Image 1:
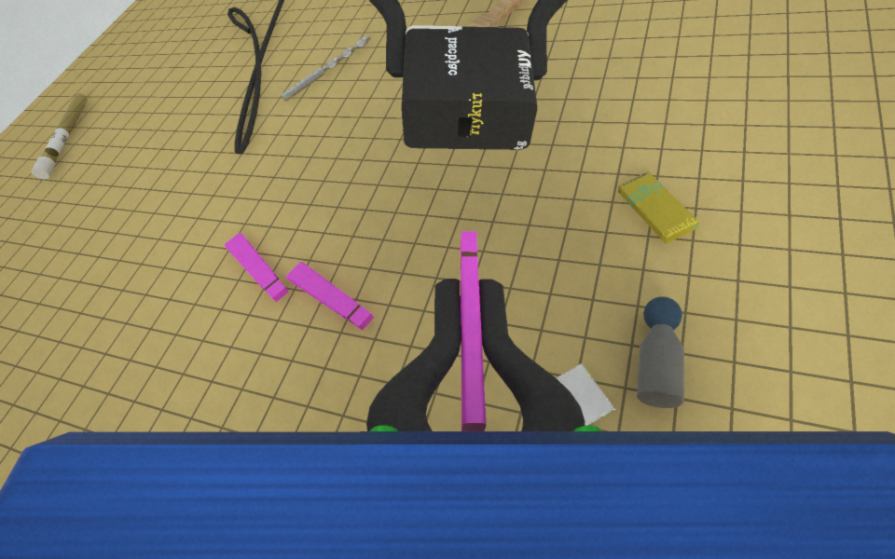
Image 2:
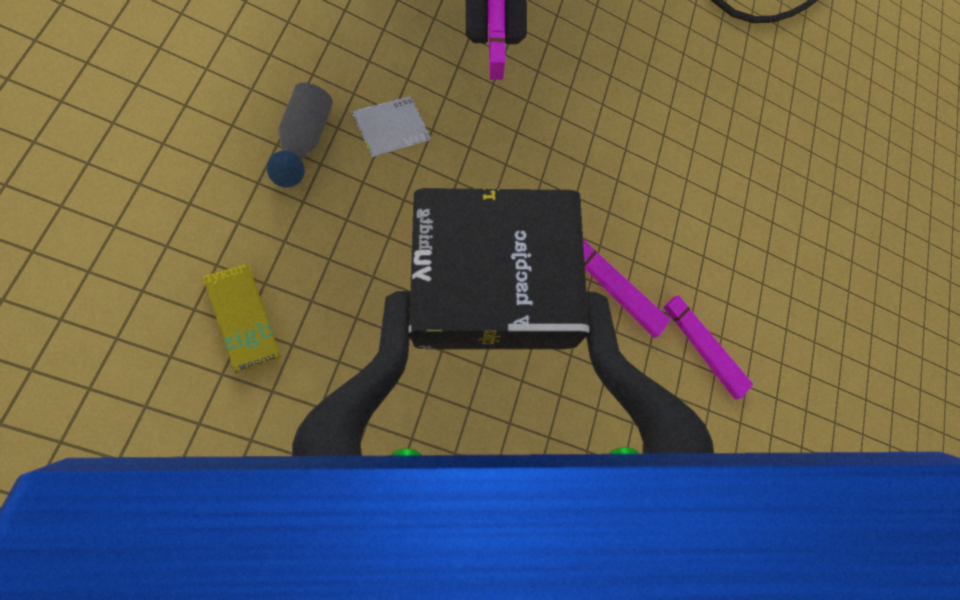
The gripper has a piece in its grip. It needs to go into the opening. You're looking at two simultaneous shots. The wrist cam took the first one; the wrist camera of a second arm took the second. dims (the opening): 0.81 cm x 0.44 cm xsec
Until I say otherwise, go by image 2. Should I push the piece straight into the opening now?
Yes. It's lined up and straight, so guide it straight in.
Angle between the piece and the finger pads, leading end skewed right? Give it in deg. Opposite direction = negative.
0
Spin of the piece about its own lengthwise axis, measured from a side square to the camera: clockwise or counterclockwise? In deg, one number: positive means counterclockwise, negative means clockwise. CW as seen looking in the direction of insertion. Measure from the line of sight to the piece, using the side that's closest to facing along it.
+4
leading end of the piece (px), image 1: [468, 239]
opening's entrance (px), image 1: [465, 127]
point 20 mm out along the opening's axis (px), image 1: [466, 175]
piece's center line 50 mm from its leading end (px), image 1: [473, 421]
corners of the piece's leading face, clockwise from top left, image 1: [461, 231], [476, 231], [474, 247], [460, 247]
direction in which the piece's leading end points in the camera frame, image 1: [-0.01, -0.86, 0.51]
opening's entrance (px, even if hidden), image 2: [499, 208]
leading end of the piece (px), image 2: [497, 71]
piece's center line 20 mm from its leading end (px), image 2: [496, 14]
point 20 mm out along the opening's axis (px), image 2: [498, 141]
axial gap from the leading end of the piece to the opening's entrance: 0.0428 m
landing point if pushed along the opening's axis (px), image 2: [499, 208]
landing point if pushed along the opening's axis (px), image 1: [465, 127]
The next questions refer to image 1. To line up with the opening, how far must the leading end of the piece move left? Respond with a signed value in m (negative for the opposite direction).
0.0000
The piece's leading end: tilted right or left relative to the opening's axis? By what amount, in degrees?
0°
